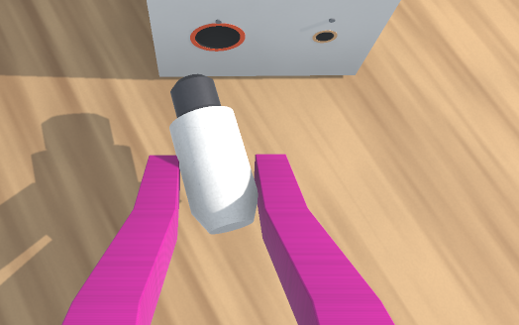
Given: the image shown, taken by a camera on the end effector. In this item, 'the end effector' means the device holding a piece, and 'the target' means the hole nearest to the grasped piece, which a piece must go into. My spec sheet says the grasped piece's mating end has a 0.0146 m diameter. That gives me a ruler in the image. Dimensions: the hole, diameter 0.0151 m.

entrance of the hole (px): (217, 37)
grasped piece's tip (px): (190, 81)
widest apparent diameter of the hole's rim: 45 px
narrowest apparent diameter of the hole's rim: 23 px
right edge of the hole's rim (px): (240, 37)
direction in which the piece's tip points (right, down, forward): [-0.25, -0.92, 0.32]
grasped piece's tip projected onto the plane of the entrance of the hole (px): (190, 37)

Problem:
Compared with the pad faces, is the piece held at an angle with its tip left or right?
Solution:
left

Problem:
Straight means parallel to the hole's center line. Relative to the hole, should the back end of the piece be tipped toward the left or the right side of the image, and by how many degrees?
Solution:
Toward the left side, 14 degrees

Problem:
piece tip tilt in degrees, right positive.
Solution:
-14
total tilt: 14°
